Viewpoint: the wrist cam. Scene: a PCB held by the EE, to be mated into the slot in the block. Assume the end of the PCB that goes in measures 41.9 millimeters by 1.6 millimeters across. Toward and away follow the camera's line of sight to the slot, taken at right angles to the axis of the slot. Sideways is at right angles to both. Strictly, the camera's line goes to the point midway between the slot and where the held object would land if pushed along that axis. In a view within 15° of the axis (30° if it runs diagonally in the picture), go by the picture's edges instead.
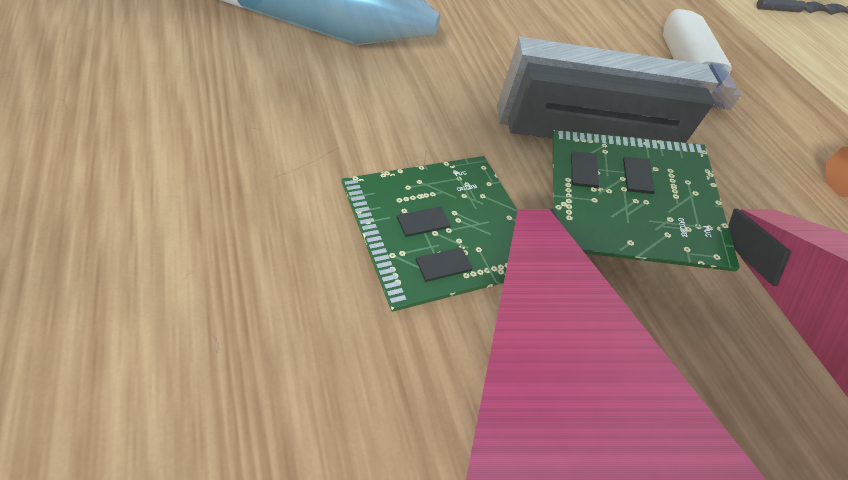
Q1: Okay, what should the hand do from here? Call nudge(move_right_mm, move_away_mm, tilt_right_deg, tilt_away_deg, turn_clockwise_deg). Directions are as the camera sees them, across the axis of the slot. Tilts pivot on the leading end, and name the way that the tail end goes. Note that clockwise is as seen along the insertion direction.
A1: nudge(-1.3, 1.3, 7, 5, 9)
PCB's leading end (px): [627, 138]
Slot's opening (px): [614, 116]
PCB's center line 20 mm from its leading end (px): [634, 187]
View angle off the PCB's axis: 40°
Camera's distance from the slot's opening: 17.1 cm
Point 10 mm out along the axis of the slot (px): [621, 137]
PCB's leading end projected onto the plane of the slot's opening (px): [617, 111]
